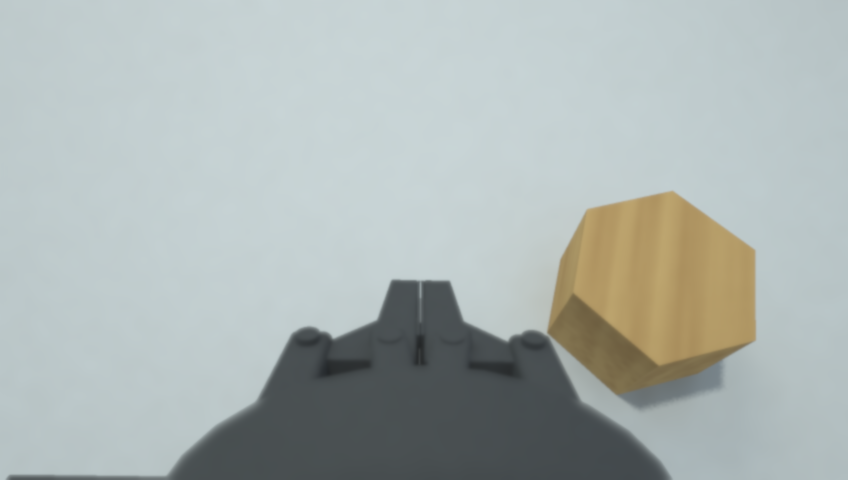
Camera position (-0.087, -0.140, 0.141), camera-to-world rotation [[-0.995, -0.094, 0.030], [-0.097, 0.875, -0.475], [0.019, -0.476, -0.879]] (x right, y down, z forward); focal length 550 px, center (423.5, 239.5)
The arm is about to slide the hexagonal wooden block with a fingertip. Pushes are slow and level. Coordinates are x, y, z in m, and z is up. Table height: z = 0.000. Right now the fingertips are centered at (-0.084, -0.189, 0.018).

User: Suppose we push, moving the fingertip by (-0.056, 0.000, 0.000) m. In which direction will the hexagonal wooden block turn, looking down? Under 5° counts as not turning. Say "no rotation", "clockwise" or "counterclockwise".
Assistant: counterclockwise

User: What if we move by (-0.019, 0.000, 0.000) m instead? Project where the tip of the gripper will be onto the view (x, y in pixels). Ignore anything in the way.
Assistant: (500, 312)

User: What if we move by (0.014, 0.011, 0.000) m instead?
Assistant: (356, 344)

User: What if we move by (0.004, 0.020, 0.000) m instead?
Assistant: (394, 387)
